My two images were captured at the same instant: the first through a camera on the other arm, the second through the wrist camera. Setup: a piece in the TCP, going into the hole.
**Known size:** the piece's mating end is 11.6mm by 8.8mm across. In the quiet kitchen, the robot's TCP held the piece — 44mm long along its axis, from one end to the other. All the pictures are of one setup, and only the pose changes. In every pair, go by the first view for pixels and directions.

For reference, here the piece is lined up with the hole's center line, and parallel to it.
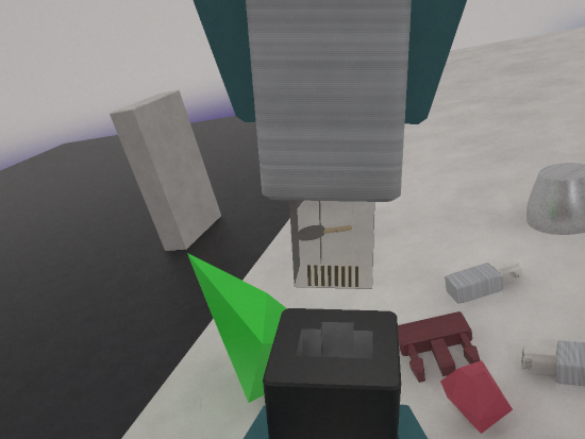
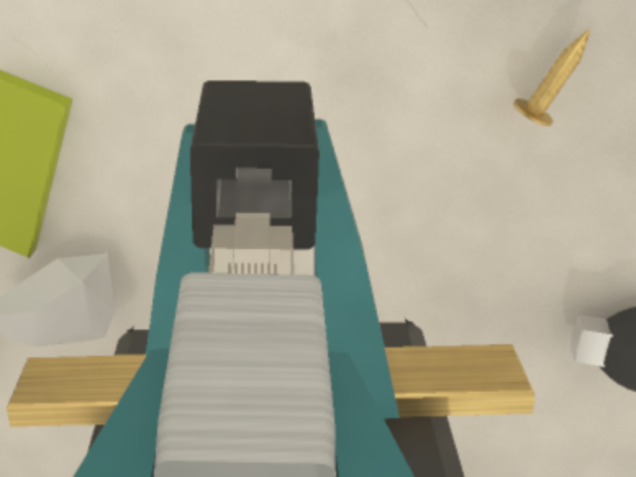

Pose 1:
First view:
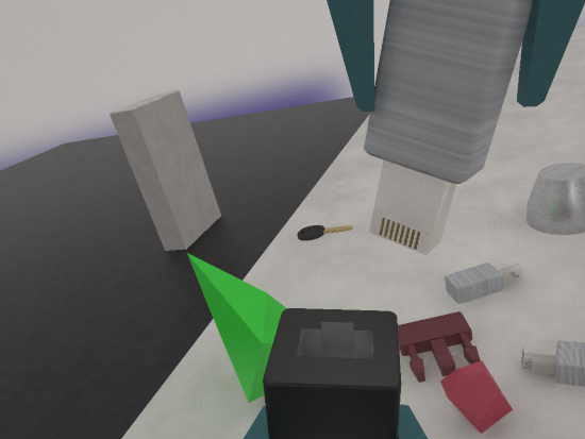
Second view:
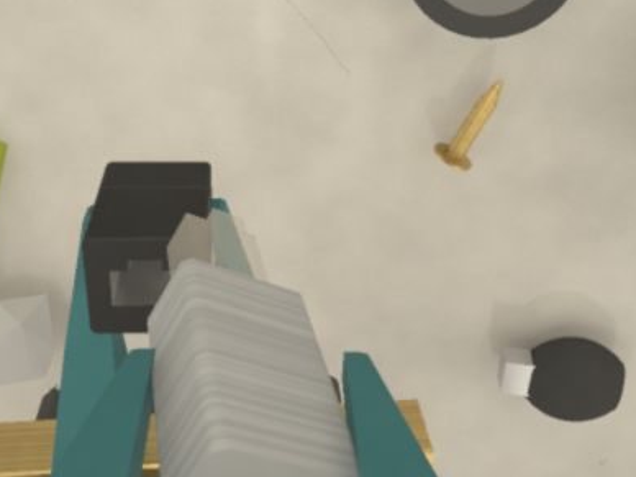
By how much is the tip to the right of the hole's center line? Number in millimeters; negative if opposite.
11.5
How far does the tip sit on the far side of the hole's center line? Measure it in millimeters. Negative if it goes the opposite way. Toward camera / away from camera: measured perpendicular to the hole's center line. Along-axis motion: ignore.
17.4
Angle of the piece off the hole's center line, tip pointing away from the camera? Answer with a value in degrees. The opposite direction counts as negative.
1
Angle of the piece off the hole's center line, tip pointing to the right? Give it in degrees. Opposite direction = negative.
-9
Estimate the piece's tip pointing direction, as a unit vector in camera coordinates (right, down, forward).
[-0.15, 0.85, 0.50]

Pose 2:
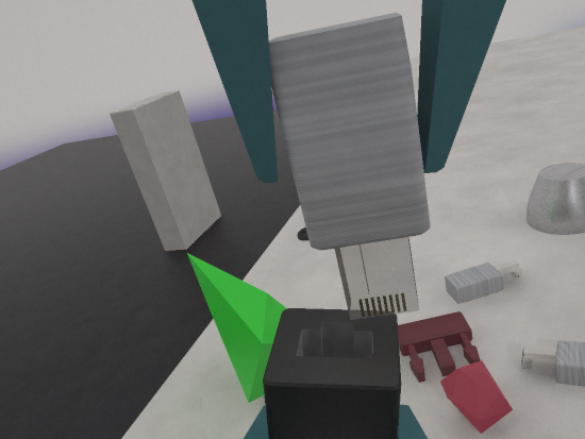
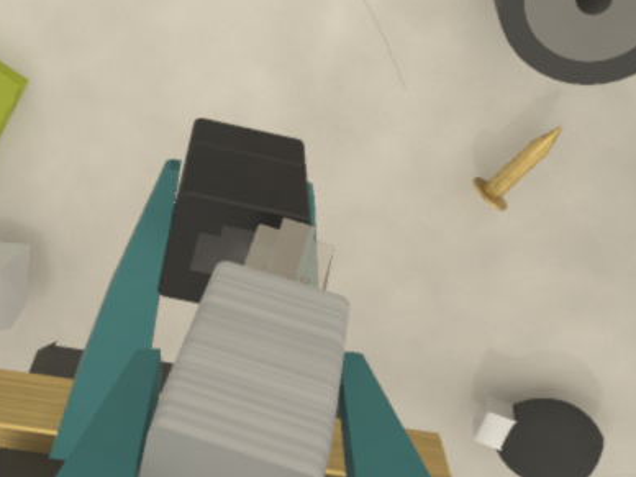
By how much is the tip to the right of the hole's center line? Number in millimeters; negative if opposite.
8.1
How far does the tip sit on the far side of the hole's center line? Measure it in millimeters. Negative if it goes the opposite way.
5.9
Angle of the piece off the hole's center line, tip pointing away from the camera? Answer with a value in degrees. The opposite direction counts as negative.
-1
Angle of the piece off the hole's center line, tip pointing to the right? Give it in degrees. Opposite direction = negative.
11
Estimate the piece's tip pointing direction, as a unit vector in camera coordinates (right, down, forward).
[0.19, 0.87, 0.45]

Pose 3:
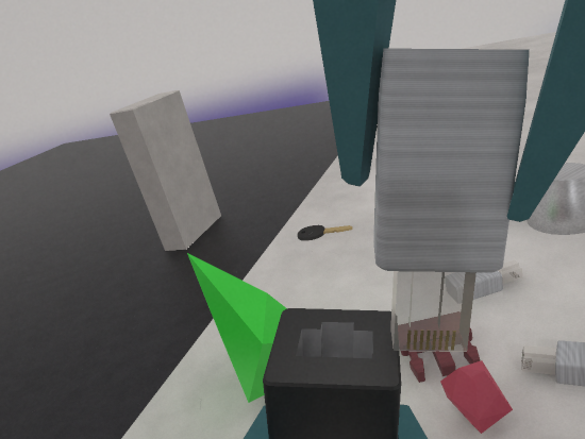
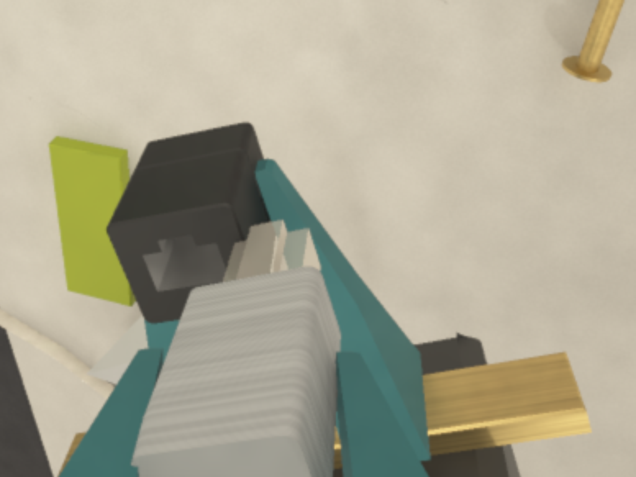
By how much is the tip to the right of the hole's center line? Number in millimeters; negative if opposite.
15.1
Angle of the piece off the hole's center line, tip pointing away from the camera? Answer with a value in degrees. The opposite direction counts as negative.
-6
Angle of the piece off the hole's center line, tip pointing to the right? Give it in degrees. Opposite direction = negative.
0
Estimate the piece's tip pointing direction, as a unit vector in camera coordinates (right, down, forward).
[-0.01, 0.92, 0.38]
